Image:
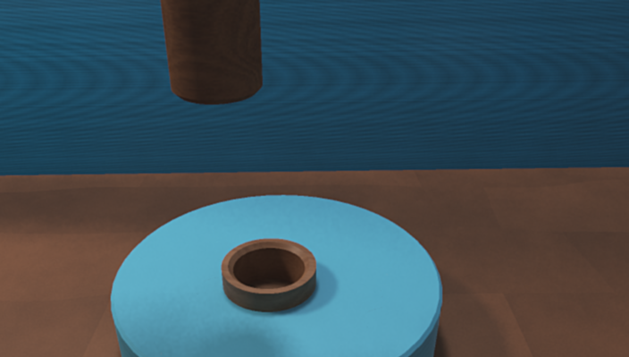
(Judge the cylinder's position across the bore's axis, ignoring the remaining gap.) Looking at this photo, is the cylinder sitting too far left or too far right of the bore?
It's sitting too far left.
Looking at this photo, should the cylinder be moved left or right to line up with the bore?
It should be moved right.
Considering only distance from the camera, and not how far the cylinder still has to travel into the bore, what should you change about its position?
Move it farther from the camera
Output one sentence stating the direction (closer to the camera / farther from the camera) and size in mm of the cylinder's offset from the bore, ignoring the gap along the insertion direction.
The cylinder is 14 mm closer to the camera.
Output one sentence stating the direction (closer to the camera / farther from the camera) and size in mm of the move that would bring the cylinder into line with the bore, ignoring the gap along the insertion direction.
Move it 14 mm farther from the camera.
